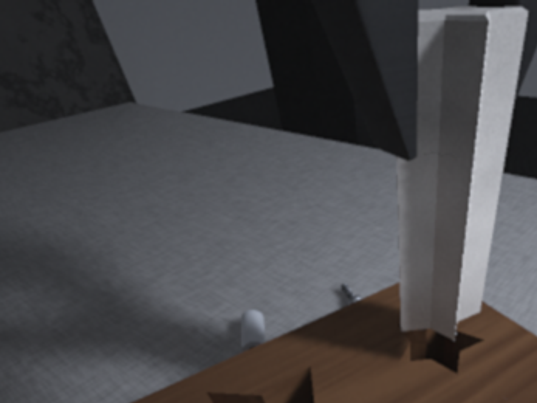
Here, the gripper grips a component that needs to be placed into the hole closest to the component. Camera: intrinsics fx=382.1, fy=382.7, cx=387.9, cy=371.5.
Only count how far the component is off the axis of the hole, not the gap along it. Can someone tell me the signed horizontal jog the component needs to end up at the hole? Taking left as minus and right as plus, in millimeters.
+1.1 mm
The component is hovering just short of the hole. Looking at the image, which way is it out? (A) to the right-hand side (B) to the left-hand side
B
